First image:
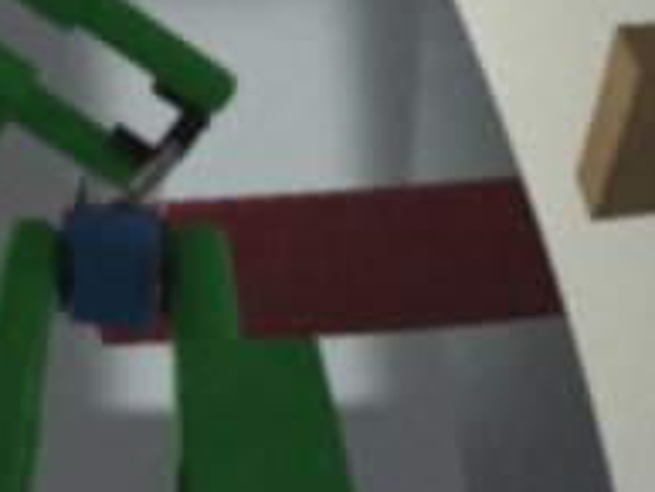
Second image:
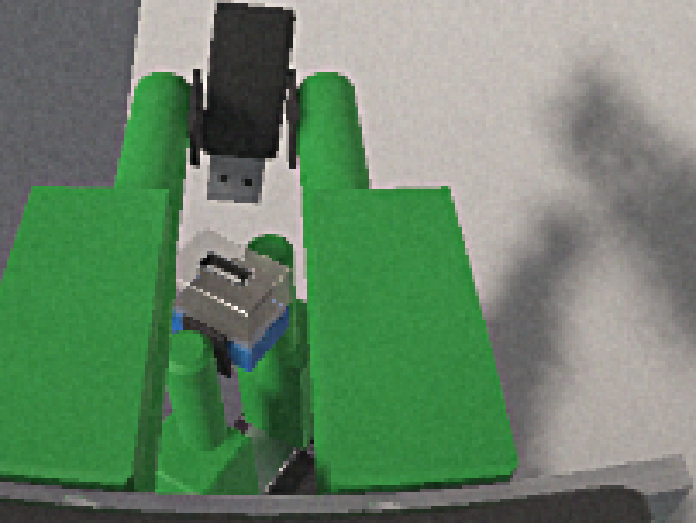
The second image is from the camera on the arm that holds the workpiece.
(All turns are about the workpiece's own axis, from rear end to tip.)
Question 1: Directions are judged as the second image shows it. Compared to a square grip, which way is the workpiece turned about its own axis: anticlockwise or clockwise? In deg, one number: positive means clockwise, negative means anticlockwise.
-1
